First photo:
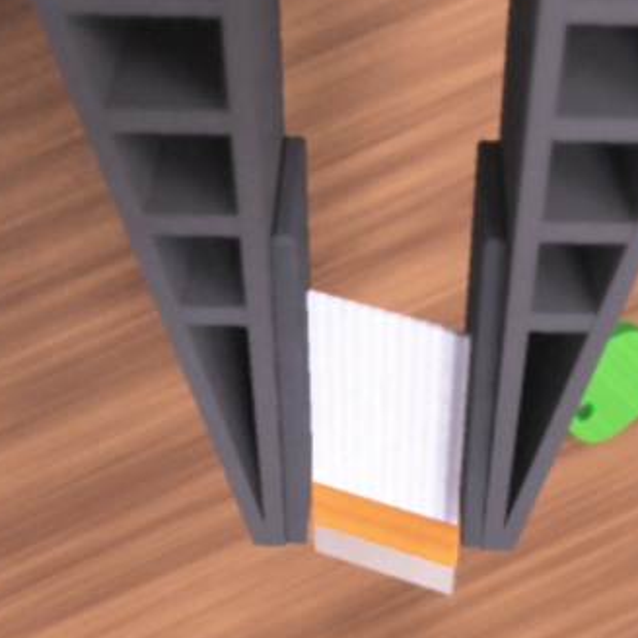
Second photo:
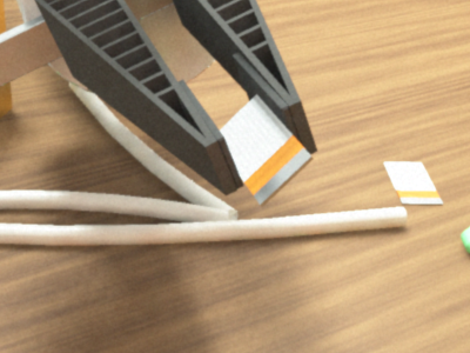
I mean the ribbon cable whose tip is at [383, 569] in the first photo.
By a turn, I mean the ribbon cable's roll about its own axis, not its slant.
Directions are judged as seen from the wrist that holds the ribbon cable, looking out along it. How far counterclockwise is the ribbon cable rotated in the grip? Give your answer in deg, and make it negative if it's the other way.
-22

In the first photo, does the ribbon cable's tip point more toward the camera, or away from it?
away
